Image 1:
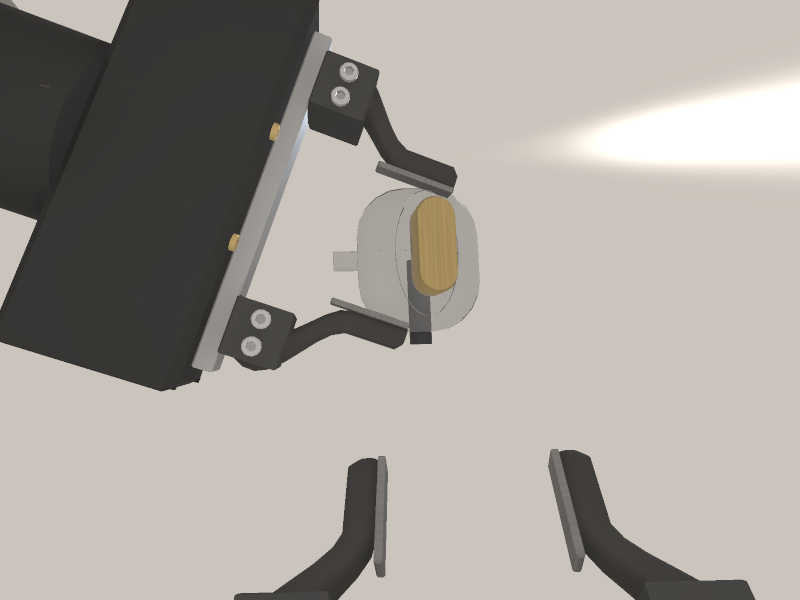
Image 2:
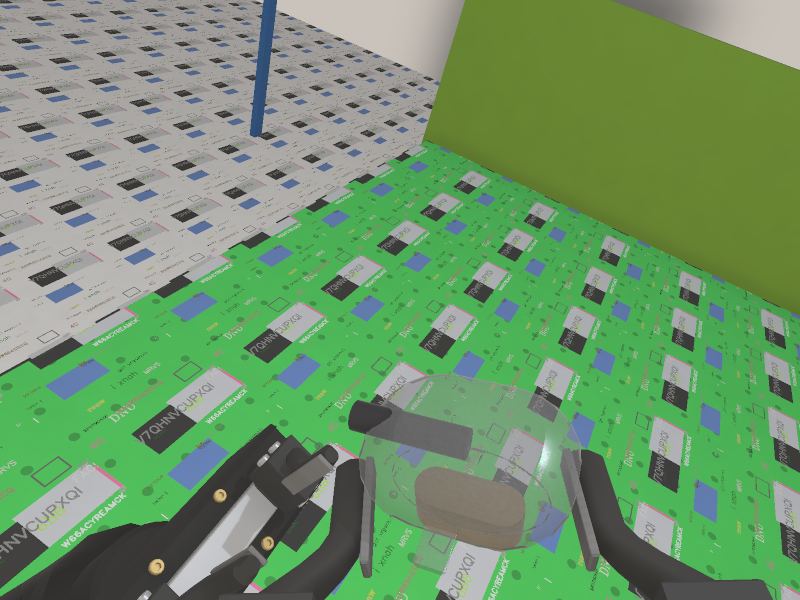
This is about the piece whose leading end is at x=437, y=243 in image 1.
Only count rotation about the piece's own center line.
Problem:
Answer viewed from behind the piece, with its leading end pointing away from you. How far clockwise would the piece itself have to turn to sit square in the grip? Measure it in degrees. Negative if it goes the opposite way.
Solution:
-21
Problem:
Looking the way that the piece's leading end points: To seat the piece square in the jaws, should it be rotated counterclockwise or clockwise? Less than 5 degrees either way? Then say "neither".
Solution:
counterclockwise
